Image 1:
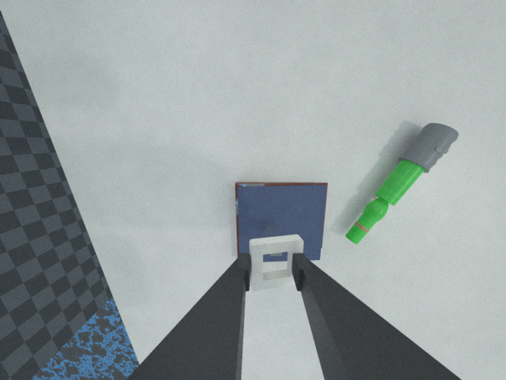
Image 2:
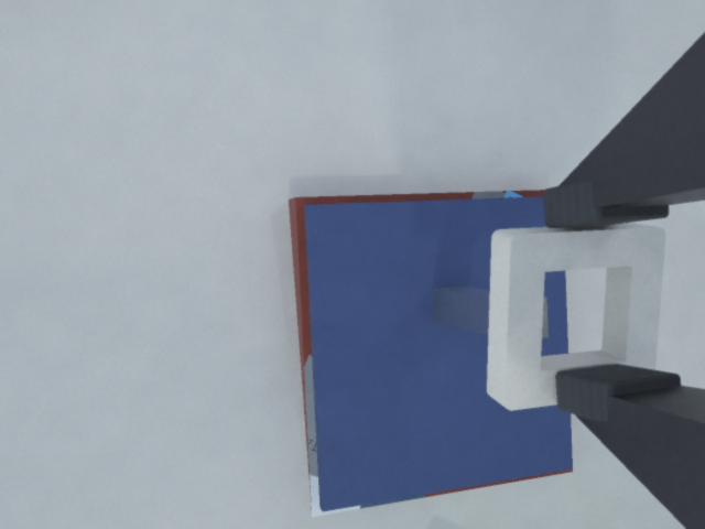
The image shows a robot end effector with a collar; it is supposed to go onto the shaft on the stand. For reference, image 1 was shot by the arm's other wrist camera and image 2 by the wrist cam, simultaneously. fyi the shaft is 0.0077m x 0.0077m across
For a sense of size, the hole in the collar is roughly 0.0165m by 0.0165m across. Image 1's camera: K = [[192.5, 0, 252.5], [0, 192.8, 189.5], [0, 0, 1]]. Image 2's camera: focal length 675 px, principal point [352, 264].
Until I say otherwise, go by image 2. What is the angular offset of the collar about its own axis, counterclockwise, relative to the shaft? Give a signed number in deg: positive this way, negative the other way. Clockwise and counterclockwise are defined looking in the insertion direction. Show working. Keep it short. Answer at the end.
Across its leading end, its midline runs from [559, 388] to [568, 225]
Matched to the shaft, that would run from [559, 388] to [568, 225]
So it's rolled about 0°
=> 0
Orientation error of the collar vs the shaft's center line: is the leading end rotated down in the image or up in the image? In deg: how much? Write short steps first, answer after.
Leading end at [563, 308]
10 mm back along its center line: [599, 323]
If it were straight, that would be at [600, 314]
The difference has a component of 9.3 px down in the image
At about 6.25 px/mm, that's 9.3 / 6.25 = 1.5 mm
Its rear end leans asin(1.5 / 10) = 9° that way, so its leading end points up in the image
=> up, 9 degrees
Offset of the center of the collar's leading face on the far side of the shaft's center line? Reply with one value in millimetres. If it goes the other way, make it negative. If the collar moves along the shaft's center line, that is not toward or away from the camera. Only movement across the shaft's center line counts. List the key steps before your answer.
Image 2: leading end at [563, 308], shaft at [529, 318]
Image 1: leading end at [274, 258], shaft at [275, 250]
Let g be the gap along the axis, d the offset away from image 2's camera, and s the offset downward in image 2
s ≈ -2.8 mm
In image 2 it looks 5.3 mm out along the axis: 0.54 g + 0.84 d + 0.02 s = 5.3
In image 1 it looks 4.2 mm out along the axis: 0.55 g - 0.74 d + 0.39 s = 4.2
Solving: g = 9.8 mm, d = 0.1 mm
=> 0.1
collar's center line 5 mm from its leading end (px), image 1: [276, 264]
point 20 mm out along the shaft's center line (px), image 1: [281, 271]
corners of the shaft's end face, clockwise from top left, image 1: [269, 245], [282, 244], [281, 255], [269, 256]
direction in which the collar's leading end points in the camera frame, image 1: [-0.19, -0.26, 0.95]
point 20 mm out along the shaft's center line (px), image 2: [598, 331]
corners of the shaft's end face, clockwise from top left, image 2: [510, 299], [546, 296], [548, 337], [512, 341]
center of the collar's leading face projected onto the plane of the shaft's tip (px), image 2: [532, 304]
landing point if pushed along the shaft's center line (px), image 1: [271, 249]
